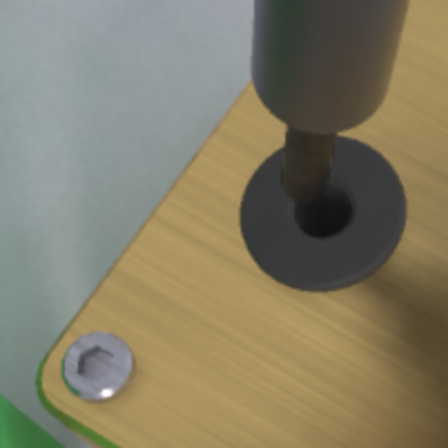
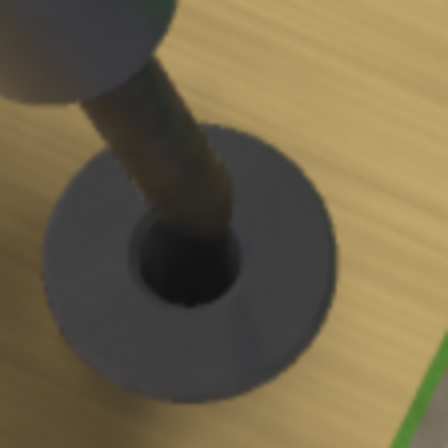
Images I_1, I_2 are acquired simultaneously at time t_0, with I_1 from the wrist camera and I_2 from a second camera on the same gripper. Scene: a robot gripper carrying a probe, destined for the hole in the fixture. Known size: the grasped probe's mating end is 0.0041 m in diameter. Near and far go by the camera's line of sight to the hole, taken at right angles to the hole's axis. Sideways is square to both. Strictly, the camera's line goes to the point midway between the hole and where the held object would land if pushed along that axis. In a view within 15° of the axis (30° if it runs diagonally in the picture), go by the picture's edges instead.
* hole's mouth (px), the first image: (321, 208)
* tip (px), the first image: (300, 204)
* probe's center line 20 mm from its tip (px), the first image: (314, 117)
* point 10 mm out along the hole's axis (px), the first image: (301, 165)
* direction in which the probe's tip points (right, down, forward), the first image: [-0.25, 0.34, 0.91]
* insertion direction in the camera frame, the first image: [-0.02, 0.37, 0.93]
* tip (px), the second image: (222, 241)
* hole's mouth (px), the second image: (190, 254)
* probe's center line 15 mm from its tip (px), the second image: (146, 125)
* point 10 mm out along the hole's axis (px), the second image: (188, 178)
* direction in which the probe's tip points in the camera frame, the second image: [0.22, 0.36, 0.91]
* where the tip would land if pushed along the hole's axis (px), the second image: (222, 250)
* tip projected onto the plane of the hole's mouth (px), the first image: (303, 209)
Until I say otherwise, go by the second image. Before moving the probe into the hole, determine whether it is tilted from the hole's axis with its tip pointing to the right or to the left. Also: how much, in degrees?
13° right
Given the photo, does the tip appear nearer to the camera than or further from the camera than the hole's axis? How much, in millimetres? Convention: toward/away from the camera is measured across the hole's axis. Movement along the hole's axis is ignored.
0.2 mm further
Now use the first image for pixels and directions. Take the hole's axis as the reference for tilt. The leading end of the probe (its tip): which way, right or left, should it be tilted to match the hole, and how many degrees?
Right, 11°
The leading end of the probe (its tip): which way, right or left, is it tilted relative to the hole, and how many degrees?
Left, 11°
